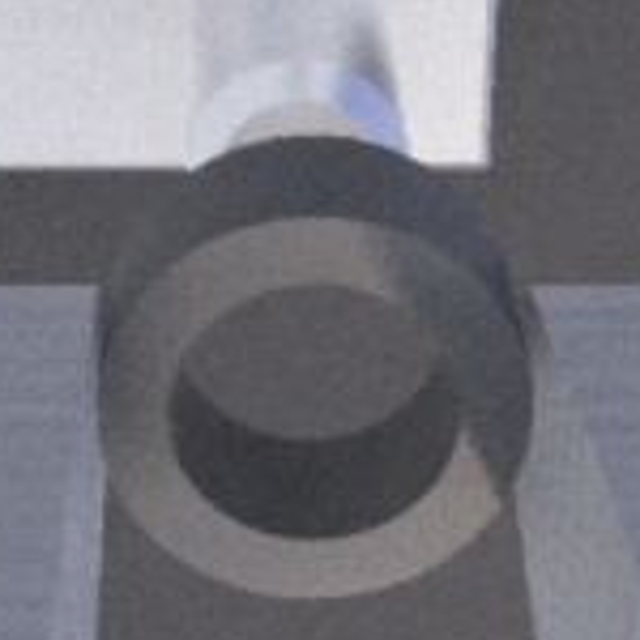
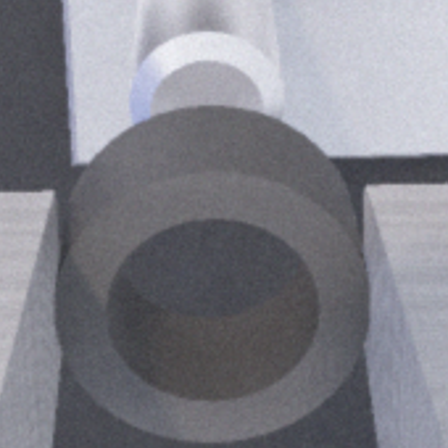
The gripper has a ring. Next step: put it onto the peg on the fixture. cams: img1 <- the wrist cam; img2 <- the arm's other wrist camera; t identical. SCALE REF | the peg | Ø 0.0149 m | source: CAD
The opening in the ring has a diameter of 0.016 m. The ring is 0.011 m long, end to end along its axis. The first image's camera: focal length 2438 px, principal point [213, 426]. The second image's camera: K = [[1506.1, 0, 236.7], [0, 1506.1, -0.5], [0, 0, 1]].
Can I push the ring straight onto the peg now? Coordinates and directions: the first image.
No. Move the ring 1 mm to the far side. Then guide it straight on.
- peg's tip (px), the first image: [299, 177]
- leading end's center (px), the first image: [309, 320]
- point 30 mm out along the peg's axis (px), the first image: [314, 399]
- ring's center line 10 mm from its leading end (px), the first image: [313, 405]
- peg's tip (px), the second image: [207, 112]
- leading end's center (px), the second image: [210, 234]
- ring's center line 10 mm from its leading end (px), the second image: [212, 303]
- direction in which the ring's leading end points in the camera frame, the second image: [-0.04, -0.37, 0.93]
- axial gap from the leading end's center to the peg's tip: 22 mm
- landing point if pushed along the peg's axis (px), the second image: [207, 117]
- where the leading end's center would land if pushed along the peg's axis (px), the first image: [299, 170]
